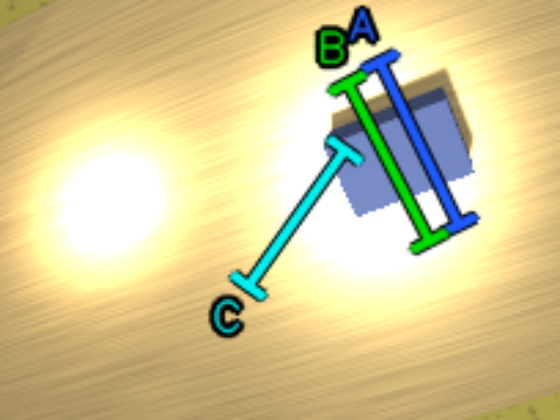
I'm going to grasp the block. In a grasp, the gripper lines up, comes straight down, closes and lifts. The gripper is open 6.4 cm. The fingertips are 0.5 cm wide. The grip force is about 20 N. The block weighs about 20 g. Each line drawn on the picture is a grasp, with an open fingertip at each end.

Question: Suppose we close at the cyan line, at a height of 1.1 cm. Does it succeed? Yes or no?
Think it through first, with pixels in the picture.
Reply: Open fingertips: (248, 286) and (344, 150)
Way in: a finger hits the block at (338, 150).
Answer: No
